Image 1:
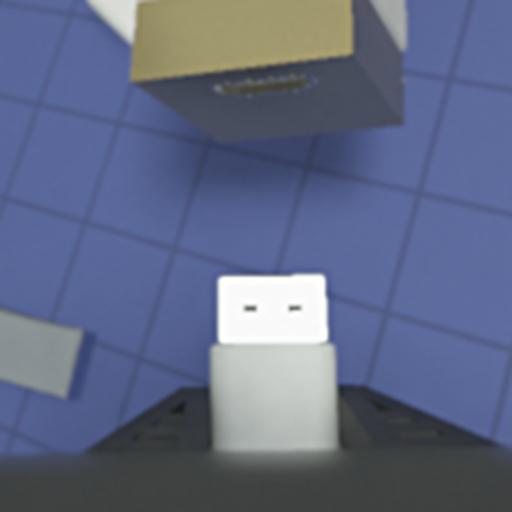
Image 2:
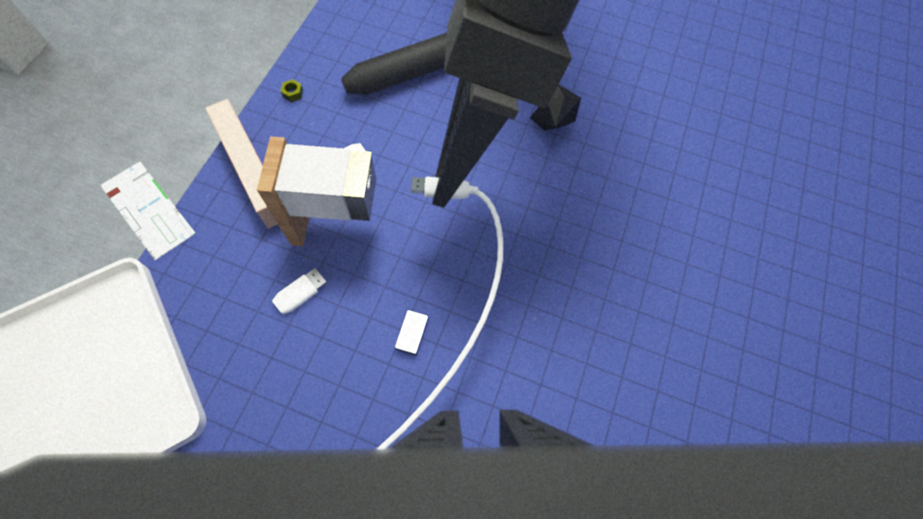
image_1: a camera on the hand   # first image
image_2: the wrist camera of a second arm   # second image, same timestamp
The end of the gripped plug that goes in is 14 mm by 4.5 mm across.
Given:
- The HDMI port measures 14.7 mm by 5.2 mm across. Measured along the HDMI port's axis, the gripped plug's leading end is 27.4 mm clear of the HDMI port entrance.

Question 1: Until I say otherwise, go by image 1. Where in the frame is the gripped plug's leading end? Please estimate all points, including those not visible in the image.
(270, 278)

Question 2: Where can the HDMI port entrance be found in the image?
(265, 87)

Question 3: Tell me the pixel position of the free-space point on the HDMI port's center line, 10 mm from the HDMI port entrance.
(264, 152)

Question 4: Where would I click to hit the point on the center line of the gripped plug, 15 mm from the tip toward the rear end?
(273, 389)

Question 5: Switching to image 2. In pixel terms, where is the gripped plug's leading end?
(411, 185)

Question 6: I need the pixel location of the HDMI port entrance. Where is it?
(369, 179)

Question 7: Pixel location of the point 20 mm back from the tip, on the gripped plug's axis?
(441, 188)

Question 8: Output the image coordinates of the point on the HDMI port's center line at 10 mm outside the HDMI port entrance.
(384, 180)

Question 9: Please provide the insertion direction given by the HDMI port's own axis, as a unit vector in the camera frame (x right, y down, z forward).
[-1.00, -0.08, 0.00]

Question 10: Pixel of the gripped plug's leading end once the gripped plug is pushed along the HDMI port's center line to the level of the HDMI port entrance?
(369, 182)

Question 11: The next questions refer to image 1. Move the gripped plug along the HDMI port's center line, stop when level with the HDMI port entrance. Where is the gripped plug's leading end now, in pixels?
(273, 95)

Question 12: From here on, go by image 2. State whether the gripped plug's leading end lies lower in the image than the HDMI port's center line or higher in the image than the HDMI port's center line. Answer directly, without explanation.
Lower

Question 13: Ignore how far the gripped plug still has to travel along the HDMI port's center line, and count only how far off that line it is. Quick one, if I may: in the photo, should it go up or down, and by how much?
Up, 2.0 mm

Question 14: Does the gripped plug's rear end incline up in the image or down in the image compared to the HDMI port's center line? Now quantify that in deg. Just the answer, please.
1 deg up

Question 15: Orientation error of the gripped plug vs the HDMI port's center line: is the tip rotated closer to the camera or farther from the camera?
Closer

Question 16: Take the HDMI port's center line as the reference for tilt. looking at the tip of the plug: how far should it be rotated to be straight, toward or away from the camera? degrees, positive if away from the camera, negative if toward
+2°

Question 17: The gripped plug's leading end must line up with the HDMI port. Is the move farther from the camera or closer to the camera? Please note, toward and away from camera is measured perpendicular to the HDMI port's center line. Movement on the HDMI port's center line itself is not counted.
Closer

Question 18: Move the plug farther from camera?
No

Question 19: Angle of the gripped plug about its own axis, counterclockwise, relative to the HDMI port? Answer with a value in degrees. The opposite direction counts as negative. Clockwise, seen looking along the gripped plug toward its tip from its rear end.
-24

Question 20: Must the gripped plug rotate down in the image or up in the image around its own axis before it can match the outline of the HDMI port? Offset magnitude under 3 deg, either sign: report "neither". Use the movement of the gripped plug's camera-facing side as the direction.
Down

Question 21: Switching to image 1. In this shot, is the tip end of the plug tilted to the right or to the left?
It's tilted to the left.

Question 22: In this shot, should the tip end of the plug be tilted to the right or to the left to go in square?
It should be tilted to the right.
